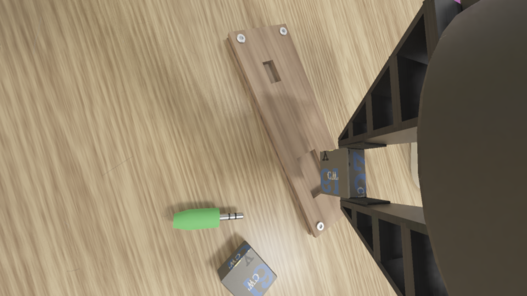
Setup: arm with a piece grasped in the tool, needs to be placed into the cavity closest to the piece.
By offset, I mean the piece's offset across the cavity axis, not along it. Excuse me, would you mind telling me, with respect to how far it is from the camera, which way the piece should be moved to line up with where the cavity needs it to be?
Farther from the camera
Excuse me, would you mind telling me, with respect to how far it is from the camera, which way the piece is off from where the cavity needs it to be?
Too near the camera
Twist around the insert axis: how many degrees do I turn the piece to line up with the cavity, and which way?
27°, counterclockwise
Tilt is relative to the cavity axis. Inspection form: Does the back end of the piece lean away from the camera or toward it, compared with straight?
The back end leans 3° toward the camera.
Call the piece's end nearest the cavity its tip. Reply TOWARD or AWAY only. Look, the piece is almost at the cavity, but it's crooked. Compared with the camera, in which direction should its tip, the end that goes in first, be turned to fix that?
TOWARD
